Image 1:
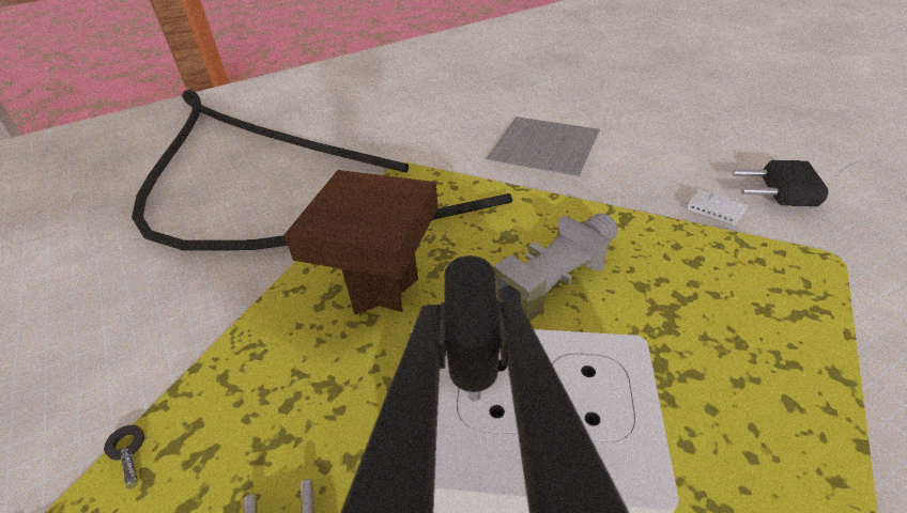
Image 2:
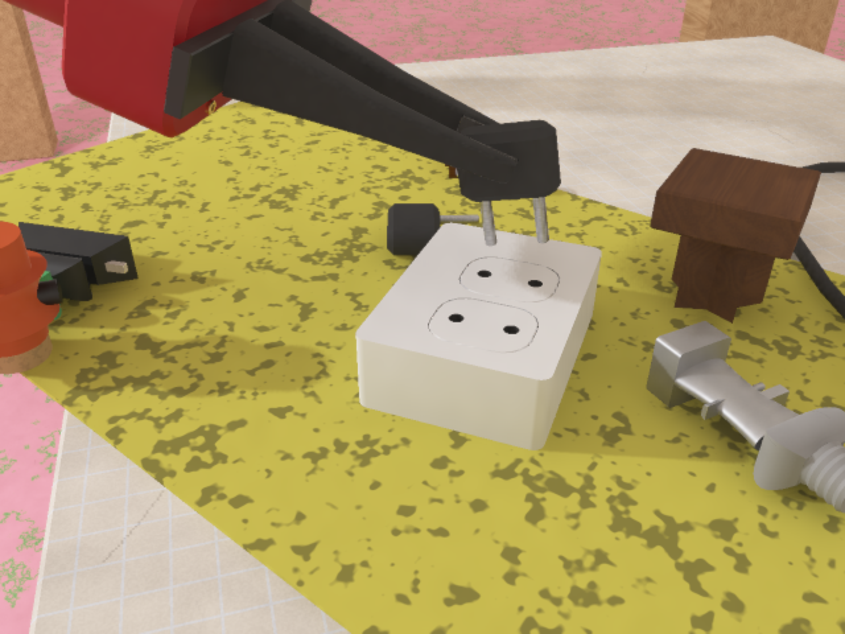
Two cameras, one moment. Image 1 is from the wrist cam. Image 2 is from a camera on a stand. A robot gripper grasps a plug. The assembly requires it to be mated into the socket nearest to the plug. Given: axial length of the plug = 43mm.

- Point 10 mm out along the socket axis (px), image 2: (511, 254)
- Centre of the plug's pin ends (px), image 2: (517, 242)
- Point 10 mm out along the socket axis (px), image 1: (498, 370)
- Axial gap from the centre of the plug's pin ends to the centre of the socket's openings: 1.03 cm
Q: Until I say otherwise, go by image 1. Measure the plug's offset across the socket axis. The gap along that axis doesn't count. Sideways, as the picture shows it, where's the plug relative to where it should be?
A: Too far left
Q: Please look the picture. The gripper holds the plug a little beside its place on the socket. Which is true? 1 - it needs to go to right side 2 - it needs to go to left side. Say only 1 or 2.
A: 1
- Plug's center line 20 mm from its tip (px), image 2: (510, 191)
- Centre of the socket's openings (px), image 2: (509, 278)
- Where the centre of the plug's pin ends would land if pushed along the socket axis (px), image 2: (515, 267)
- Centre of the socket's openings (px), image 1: (498, 387)
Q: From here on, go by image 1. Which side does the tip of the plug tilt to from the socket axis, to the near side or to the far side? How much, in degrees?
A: 11 degrees to the far side
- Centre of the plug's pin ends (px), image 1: (473, 369)
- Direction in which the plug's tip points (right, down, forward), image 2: [0.18, 0.85, 0.50]
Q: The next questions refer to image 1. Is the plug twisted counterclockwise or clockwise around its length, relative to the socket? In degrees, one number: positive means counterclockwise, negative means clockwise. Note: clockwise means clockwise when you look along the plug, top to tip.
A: 7
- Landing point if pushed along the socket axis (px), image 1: (474, 386)
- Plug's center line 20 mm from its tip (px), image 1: (472, 340)
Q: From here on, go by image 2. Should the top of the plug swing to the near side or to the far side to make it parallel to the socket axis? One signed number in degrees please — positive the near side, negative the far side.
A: 1
